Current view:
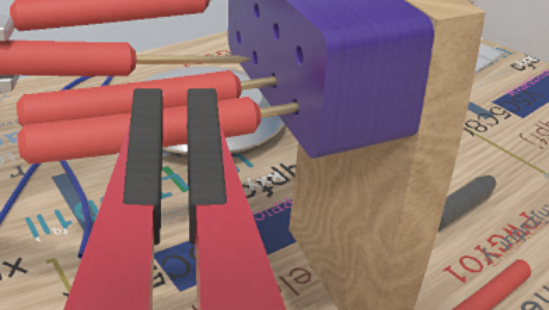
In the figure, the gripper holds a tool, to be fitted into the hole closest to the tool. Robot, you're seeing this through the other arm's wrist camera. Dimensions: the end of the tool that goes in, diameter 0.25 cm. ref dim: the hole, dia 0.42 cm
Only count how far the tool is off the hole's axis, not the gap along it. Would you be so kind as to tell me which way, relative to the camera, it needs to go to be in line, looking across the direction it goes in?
Away from the camera
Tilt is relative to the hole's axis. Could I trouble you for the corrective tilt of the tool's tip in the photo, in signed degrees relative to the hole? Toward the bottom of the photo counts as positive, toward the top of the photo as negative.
-6.7°
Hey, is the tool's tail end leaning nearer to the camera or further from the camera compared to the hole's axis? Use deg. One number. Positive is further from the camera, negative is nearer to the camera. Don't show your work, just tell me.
-3.4
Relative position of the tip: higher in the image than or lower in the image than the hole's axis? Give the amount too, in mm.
0 mm
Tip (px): (250, 59)
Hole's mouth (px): (254, 57)
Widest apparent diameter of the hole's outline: 14 px
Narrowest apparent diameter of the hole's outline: 5 px
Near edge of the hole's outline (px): (257, 57)
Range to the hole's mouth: 18.9 cm
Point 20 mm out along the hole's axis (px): (189, 66)
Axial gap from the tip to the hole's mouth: 2 mm
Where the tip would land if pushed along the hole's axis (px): (258, 58)
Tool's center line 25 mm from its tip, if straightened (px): (166, 70)
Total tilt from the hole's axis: 7.5°
